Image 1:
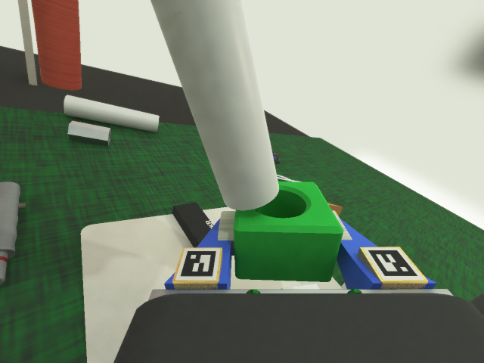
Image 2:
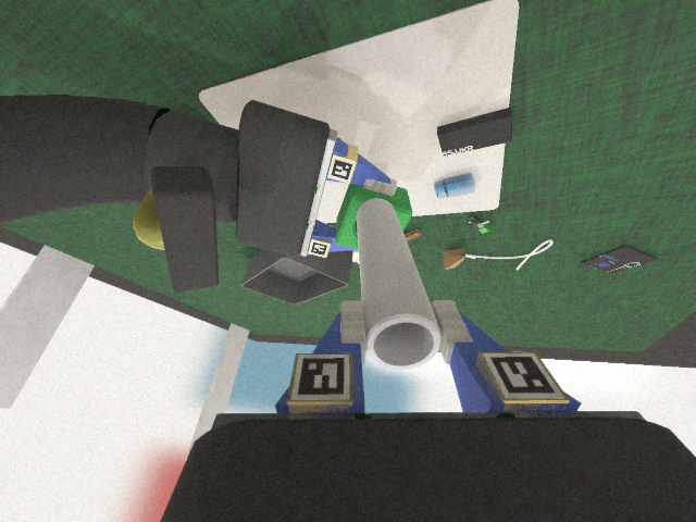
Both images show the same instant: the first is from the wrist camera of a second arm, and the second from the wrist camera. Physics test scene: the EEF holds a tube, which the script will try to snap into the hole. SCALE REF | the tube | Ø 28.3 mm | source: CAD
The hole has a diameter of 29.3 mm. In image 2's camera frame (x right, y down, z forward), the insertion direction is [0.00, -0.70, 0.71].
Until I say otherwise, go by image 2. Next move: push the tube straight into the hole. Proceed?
Not yet. Swing the tube's rear end 2 deg left and 14 deg farther from the camera, pivoting on its tip. Move the tube 2.3 mm left and 15.0 mm farther from the camera. Then push it straight in.
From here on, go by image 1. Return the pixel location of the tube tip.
[250, 192]
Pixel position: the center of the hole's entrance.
[278, 199]
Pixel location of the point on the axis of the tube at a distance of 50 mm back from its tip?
[221, 86]
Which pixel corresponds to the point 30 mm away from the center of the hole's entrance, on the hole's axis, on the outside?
[282, 143]
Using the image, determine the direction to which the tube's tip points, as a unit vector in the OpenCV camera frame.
[0.25, 0.84, 0.48]
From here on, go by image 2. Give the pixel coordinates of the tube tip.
[376, 217]
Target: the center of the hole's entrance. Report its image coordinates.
[374, 228]
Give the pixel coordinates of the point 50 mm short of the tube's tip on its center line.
[383, 250]
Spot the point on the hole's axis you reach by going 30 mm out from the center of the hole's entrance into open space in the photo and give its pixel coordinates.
[376, 255]
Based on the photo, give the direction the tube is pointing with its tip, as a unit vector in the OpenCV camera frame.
[0.00, -0.50, 0.86]
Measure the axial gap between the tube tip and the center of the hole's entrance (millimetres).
6.5 mm
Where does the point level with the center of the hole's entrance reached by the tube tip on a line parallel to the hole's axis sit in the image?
[375, 211]
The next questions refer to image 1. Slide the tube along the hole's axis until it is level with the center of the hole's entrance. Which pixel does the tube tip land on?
[250, 203]
